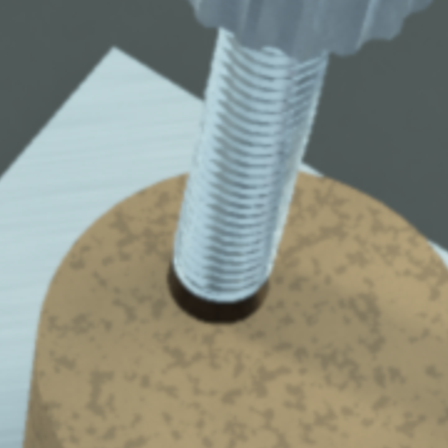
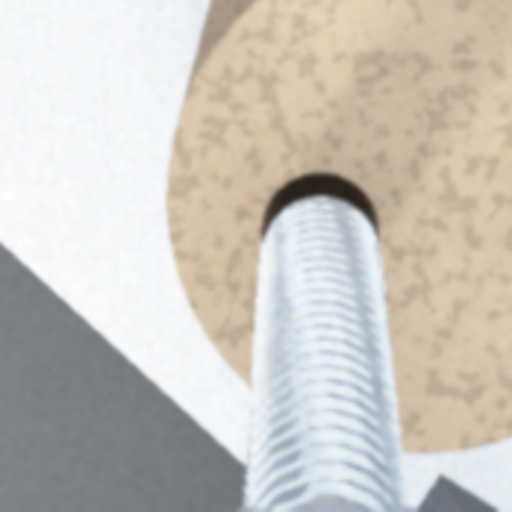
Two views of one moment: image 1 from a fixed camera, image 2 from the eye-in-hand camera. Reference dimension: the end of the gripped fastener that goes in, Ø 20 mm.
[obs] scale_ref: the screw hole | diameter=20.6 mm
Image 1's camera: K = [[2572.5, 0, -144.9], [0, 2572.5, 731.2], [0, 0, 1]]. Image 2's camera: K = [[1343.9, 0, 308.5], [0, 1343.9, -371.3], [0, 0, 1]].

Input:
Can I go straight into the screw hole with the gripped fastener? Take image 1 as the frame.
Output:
Yes. It's lined up and straight, so push it straight in.
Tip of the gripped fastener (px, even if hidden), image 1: (221, 261)
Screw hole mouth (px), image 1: (218, 280)
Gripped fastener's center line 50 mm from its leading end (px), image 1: (257, 113)
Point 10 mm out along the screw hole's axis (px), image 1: (224, 254)
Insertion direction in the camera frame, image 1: [0.00, 0.36, 0.93]
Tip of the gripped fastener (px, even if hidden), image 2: (320, 253)
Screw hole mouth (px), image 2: (320, 231)
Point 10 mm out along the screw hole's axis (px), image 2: (320, 258)
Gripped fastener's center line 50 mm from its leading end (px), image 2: (324, 432)
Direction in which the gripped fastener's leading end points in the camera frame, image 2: [0.00, 0.00, 1.00]
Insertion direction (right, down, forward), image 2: [0.00, 0.00, 1.00]
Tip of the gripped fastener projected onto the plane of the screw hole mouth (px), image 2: (320, 233)
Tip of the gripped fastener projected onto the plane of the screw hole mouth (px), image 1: (216, 280)
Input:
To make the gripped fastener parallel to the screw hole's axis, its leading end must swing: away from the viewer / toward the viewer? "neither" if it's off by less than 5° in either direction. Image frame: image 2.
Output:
neither
